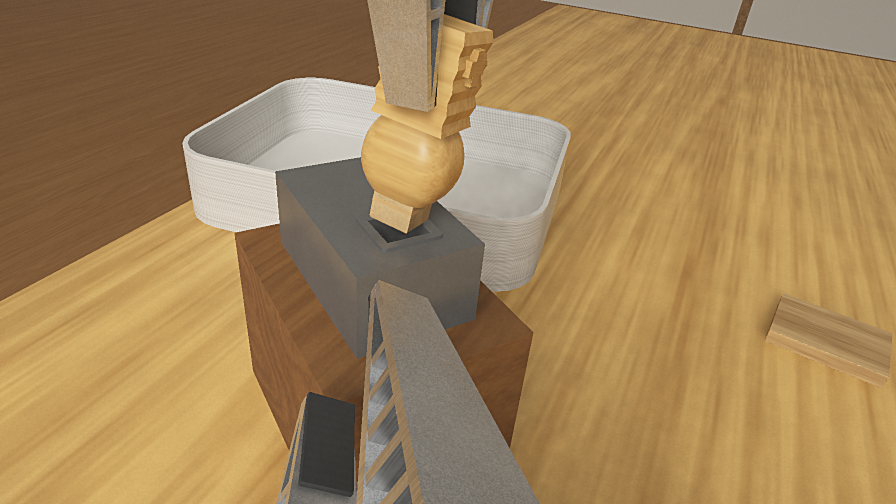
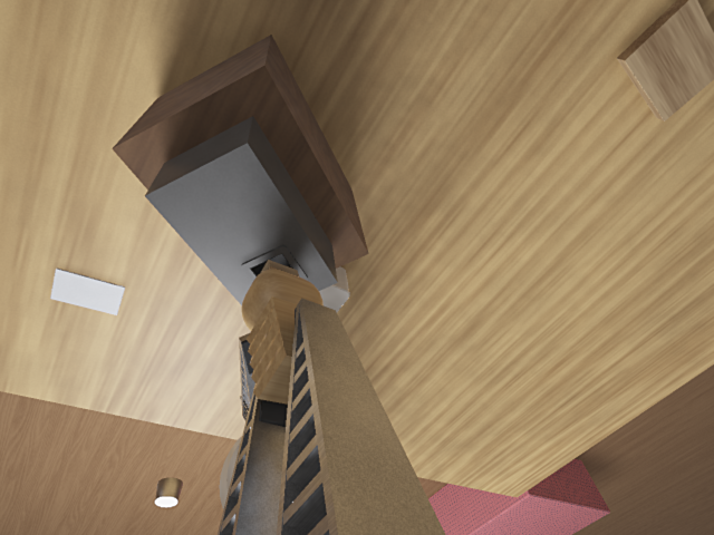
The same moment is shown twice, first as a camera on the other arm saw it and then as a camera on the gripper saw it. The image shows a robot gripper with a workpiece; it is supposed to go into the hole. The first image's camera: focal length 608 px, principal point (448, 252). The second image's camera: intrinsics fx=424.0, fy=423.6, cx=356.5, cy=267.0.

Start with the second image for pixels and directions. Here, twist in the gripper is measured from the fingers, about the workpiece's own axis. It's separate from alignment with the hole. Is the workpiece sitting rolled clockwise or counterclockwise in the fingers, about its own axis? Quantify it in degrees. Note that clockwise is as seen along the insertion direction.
clockwise, 4°

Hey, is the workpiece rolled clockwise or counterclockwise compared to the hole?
counterclockwise

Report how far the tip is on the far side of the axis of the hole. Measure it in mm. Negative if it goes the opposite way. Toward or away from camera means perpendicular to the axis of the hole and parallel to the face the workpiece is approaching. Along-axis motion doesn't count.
0

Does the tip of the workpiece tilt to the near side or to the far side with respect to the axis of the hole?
far side

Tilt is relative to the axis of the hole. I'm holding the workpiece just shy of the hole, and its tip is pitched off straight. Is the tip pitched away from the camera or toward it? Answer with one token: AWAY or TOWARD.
AWAY
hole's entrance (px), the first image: (398, 225)
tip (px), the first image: (398, 218)
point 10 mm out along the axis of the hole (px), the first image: (400, 193)
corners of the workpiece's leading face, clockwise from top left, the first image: (370, 216), (392, 205), (426, 220), (406, 233)
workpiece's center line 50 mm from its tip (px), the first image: (441, 34)
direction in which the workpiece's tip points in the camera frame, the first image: [-0.24, 0.85, 0.47]
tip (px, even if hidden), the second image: (275, 276)
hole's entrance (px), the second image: (275, 273)
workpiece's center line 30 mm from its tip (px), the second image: (288, 328)
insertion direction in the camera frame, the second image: [-0.13, -0.59, 0.79]
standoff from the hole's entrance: 2 mm
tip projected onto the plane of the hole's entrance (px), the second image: (275, 273)
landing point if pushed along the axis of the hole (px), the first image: (398, 225)

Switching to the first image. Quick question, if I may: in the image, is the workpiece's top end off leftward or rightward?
It is off 10° rightward.

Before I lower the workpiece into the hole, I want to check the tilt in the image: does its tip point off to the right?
No
